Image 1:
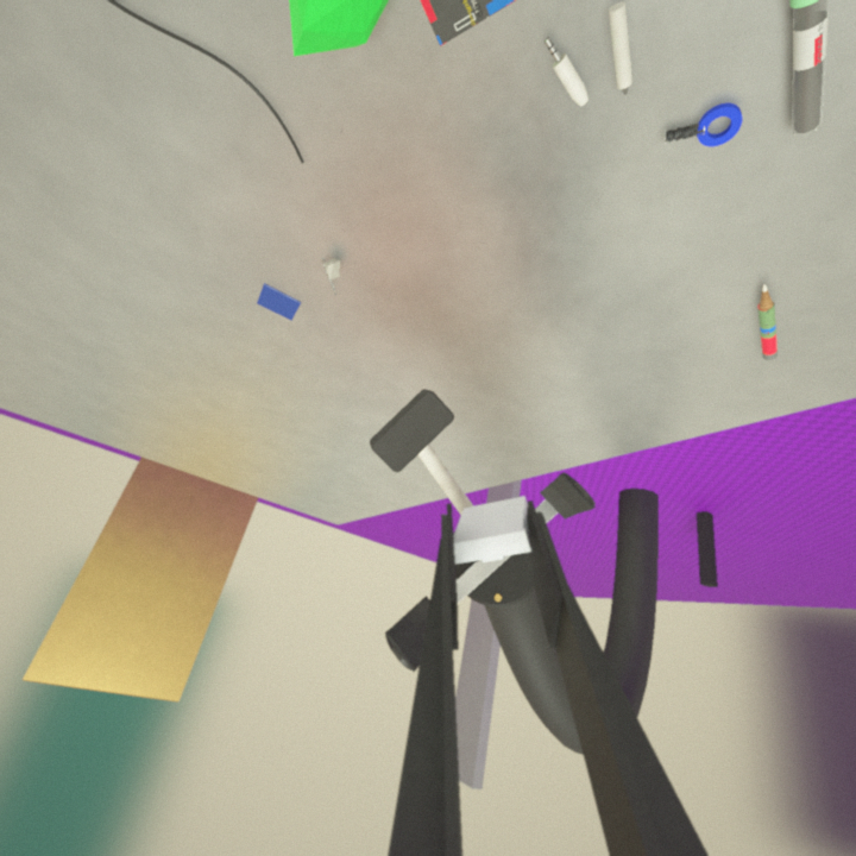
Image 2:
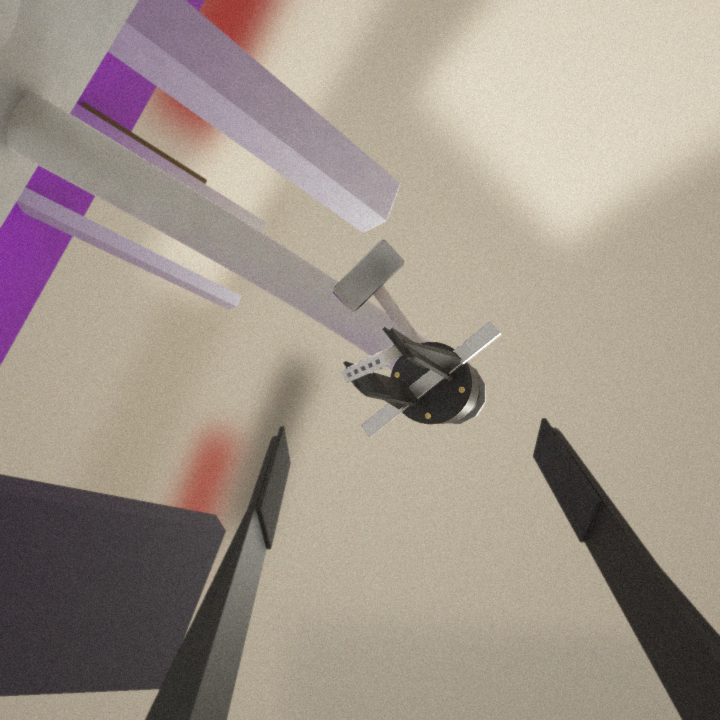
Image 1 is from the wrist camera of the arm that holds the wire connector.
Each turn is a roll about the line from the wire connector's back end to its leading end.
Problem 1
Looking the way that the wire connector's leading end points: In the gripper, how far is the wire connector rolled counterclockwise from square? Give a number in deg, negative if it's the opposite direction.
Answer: 15
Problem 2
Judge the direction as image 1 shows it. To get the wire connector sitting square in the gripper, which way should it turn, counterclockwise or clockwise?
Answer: Clockwise
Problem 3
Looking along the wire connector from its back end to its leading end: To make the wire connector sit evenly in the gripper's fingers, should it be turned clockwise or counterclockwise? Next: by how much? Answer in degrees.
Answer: Clockwise, 15°
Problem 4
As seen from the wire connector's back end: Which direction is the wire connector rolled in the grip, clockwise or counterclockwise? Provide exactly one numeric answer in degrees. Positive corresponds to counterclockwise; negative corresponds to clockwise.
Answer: 15
